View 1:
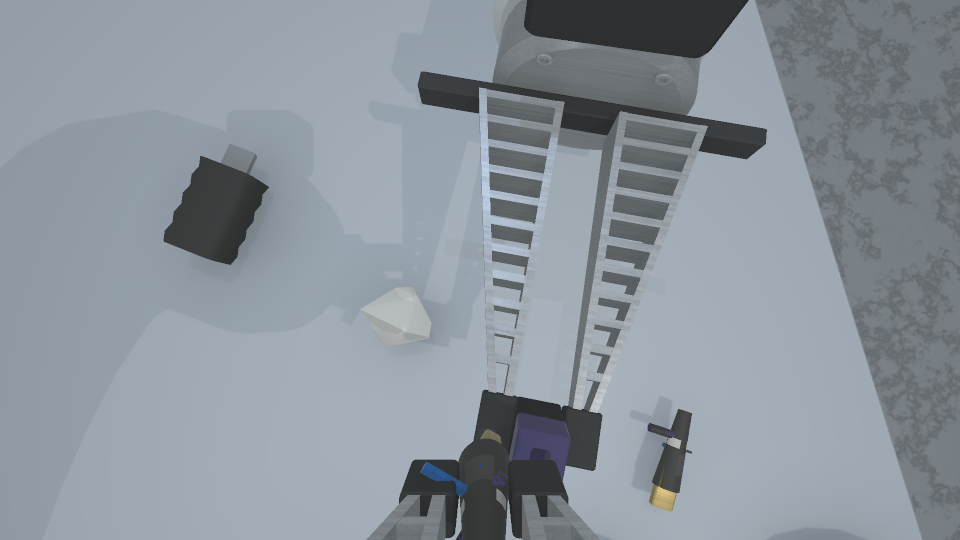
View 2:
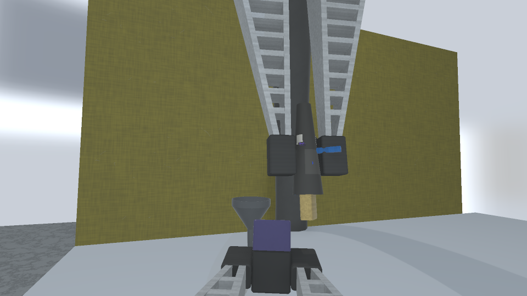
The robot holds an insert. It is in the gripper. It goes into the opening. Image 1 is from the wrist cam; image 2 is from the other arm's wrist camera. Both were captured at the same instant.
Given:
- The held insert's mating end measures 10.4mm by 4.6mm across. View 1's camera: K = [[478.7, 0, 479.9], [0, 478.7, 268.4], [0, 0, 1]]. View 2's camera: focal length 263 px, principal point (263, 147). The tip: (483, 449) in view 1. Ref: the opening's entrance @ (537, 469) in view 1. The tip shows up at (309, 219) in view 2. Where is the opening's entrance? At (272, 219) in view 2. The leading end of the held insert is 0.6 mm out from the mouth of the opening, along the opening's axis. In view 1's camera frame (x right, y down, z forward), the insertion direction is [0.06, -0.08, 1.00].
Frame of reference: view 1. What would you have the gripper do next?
Swing the insert's rear end 3° to the left and 4° away from the viewer, pivoting on its tip. Turn it 20° anticlockwise, as seen from its rear end. Shift the insert 13.5 mm to the right and 5.3 mm away from the viewer. Then push it straight in.
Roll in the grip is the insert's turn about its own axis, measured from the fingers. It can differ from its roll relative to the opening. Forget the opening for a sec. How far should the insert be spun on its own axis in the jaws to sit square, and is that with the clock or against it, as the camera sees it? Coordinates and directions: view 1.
31 degrees against the clock
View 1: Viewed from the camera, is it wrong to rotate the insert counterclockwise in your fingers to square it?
No
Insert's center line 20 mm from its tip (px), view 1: (483, 487)
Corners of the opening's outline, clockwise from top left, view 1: (531, 446), (552, 451), (543, 492), (523, 488)
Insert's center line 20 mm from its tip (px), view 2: (306, 167)
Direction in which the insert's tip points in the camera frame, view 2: [0.02, 0.98, -0.19]
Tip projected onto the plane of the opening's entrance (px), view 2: (309, 220)
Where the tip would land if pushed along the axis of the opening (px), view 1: (484, 448)
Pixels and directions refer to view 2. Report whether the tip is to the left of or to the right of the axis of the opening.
Right
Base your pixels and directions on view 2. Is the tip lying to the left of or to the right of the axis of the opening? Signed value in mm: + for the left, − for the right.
-14.4
